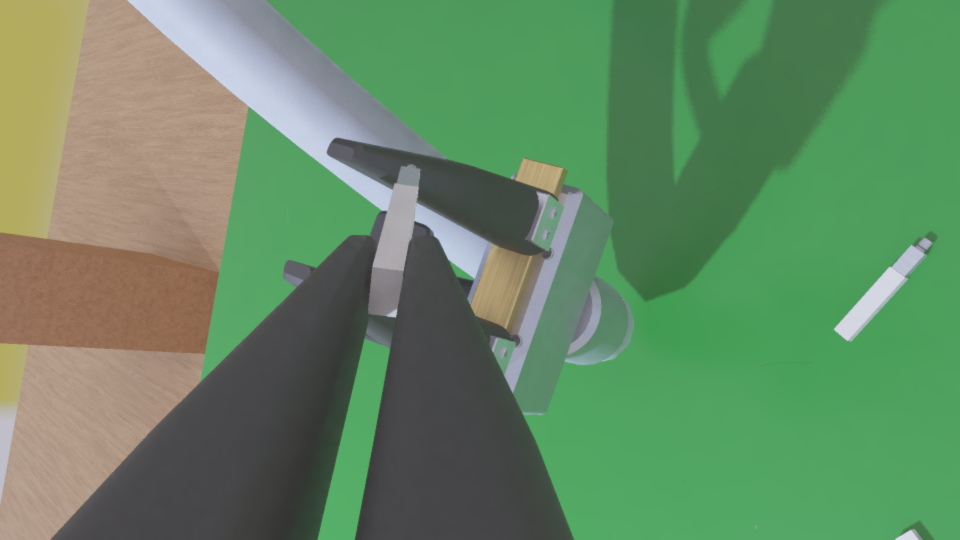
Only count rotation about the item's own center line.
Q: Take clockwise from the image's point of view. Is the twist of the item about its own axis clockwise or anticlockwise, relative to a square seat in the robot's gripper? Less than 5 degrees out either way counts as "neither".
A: Clockwise
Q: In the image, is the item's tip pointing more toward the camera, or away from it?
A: Away
